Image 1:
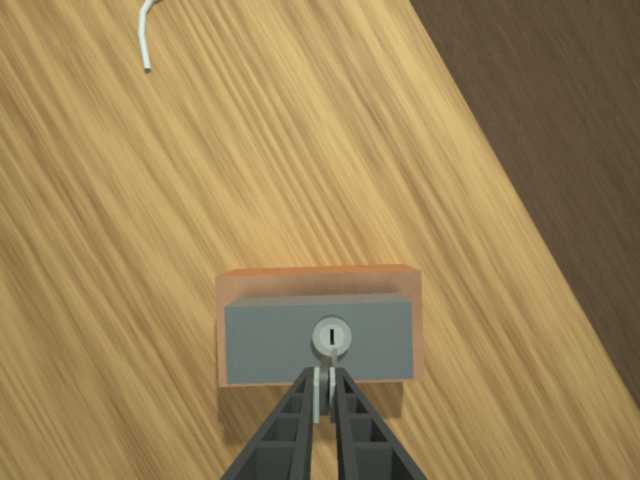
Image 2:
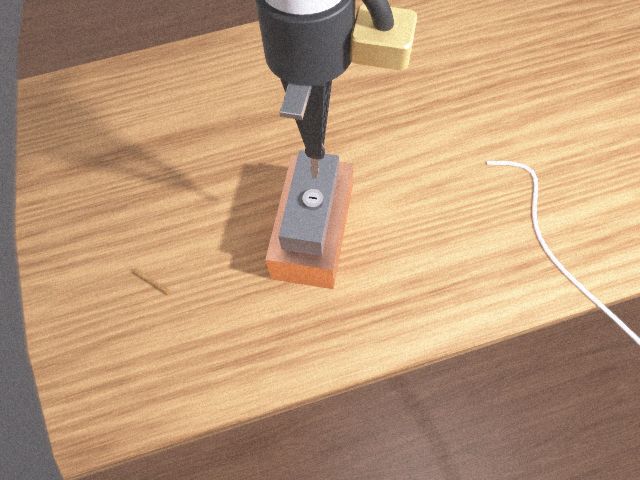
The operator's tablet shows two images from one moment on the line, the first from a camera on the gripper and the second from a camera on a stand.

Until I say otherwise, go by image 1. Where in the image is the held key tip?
[335, 355]

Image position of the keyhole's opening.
[332, 336]

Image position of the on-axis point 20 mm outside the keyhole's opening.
[332, 347]

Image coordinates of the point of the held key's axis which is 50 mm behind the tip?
[323, 393]

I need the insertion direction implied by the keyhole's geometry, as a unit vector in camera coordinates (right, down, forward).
[0.01, -0.01, 1.00]

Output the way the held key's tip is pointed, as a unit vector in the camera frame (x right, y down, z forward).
[0.12, 0.05, 0.99]

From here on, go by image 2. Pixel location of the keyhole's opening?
[312, 197]

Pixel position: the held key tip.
[313, 177]

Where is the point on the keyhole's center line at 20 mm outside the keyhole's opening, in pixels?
[312, 188]

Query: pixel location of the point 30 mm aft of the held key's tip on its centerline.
[314, 159]

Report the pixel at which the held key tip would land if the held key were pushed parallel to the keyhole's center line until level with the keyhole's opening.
[315, 198]

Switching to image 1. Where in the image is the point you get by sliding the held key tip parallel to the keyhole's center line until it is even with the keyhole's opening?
[333, 332]

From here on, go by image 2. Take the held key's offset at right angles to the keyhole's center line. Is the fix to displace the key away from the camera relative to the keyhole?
Yes

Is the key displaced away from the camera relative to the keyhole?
No

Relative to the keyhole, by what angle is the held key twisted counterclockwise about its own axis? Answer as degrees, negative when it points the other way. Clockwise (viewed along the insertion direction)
-2.0

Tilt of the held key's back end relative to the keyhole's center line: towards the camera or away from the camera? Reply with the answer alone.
away

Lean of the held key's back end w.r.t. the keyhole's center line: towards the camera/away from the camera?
away

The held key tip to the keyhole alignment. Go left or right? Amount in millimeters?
left, 2 mm

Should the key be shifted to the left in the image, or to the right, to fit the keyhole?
It should be shifted to the left.

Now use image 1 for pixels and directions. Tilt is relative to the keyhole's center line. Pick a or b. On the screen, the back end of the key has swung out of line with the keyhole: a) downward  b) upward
b

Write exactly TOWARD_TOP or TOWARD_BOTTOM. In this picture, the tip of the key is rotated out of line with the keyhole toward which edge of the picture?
TOWARD_BOTTOM
